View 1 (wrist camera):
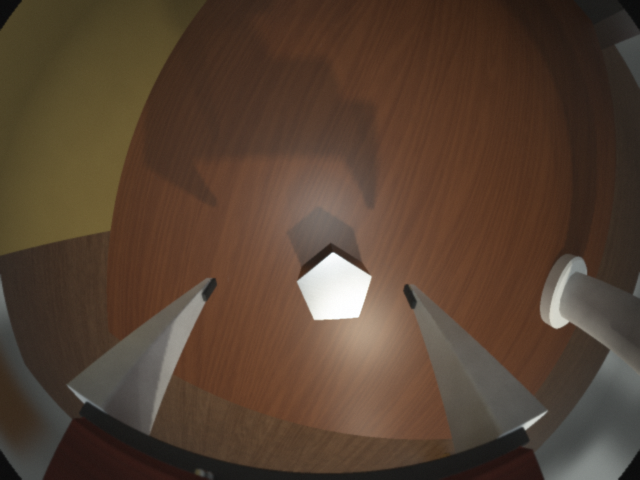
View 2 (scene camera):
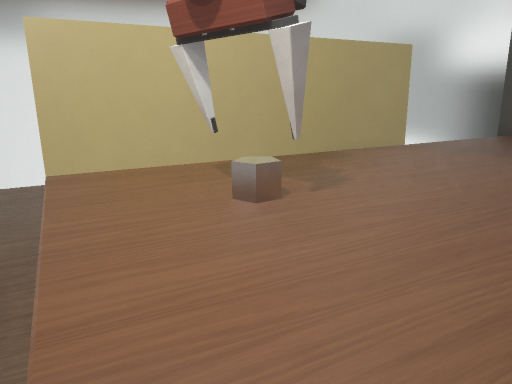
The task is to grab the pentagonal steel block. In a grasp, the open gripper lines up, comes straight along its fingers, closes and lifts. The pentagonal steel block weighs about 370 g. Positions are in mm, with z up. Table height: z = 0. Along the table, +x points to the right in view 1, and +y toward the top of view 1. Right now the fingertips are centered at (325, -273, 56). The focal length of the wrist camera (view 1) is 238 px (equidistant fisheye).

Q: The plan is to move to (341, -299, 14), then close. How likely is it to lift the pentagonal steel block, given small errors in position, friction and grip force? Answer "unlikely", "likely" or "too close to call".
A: likely

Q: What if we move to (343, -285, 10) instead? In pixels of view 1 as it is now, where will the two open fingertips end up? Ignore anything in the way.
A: (266, 278) and (403, 281)

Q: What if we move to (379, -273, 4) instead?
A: (316, 260) and (444, 262)

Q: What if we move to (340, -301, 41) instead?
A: (253, 316) and (413, 318)

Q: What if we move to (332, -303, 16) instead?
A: (252, 303) and (391, 306)

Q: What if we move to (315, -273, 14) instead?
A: (228, 262) and (370, 267)

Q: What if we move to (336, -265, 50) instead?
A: (238, 265) and (419, 269)
